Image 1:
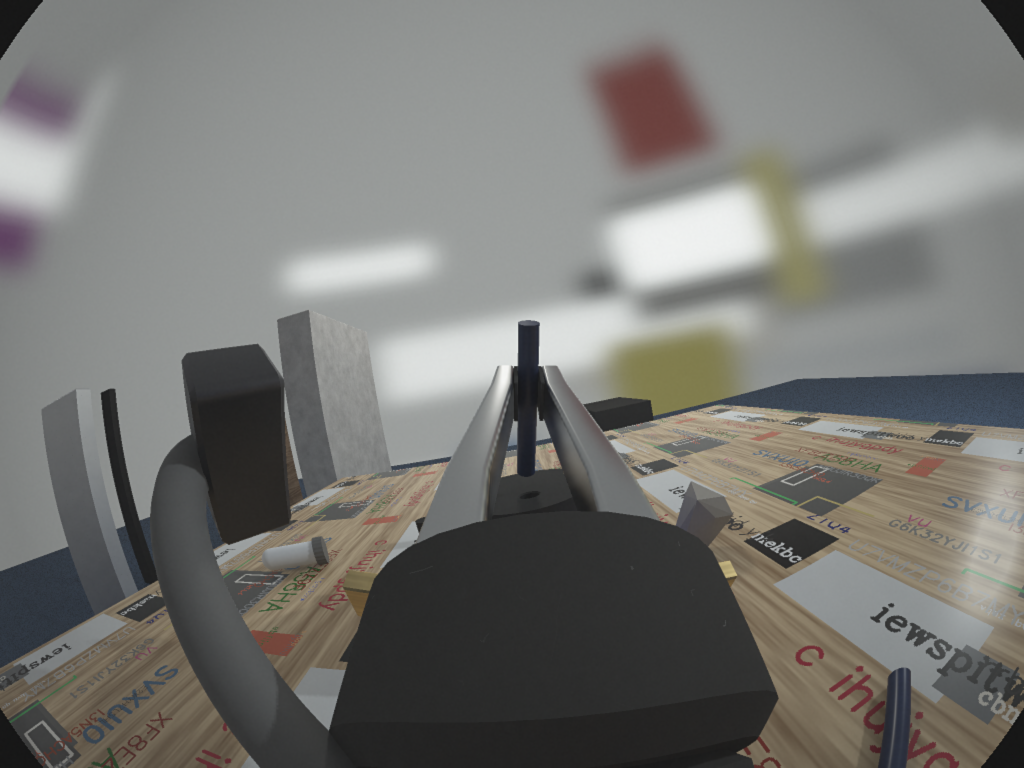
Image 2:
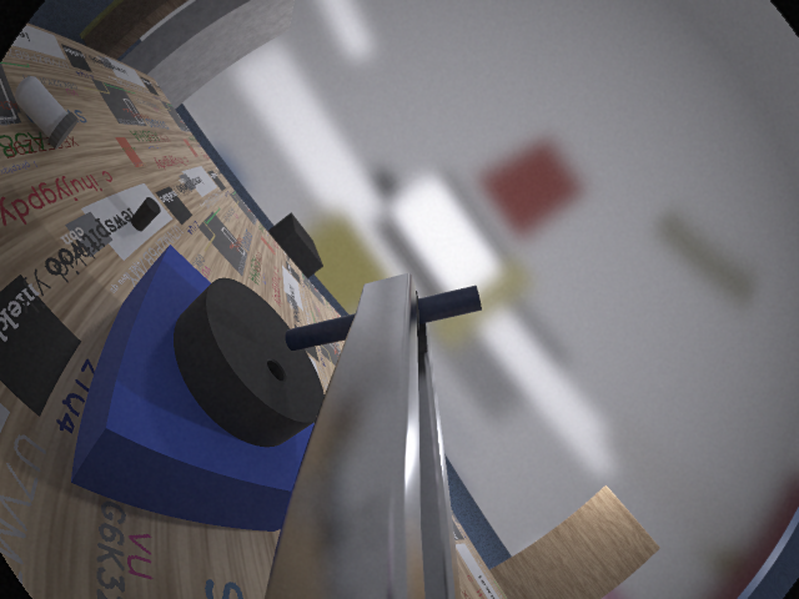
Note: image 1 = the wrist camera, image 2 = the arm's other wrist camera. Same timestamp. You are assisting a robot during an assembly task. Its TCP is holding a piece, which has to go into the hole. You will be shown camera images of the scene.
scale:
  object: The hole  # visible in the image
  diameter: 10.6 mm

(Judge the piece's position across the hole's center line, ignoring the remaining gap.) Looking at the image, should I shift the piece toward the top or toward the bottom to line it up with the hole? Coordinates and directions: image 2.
Shift it toward the bottom of the image.
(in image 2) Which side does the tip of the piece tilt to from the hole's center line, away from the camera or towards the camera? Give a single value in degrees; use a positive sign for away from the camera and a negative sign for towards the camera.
16
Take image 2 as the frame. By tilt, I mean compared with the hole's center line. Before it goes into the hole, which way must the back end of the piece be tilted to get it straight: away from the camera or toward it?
The back end must be tilted 16° away from the camera.
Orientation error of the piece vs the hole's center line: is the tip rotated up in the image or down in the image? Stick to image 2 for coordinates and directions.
up
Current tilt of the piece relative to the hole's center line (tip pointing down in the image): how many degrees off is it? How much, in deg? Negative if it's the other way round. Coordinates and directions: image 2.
-21
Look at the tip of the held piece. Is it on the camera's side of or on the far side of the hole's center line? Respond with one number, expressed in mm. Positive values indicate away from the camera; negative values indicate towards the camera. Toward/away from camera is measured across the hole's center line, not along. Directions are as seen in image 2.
11
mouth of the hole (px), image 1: [529, 494]
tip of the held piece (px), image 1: [525, 471]
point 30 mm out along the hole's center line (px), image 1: [518, 439]
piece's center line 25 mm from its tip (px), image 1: [526, 432]
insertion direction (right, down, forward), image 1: [0.19, 0.98, 0.00]
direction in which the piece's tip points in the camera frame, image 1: [0.00, 0.91, 0.41]
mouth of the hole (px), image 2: [276, 369]
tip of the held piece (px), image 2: [291, 340]
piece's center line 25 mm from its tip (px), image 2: [340, 329]
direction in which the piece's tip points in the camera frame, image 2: [-0.96, 0.22, 0.18]
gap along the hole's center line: 10 mm
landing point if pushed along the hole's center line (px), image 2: [276, 352]
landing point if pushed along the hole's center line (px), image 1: [529, 488]
